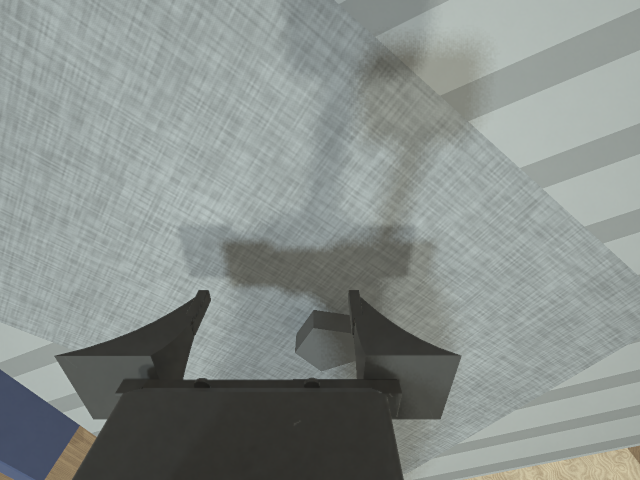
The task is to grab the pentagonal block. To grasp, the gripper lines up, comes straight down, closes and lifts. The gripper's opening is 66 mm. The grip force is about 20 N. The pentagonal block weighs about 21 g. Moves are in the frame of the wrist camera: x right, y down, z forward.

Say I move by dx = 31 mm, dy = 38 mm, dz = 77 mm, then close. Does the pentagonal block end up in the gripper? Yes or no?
Yes
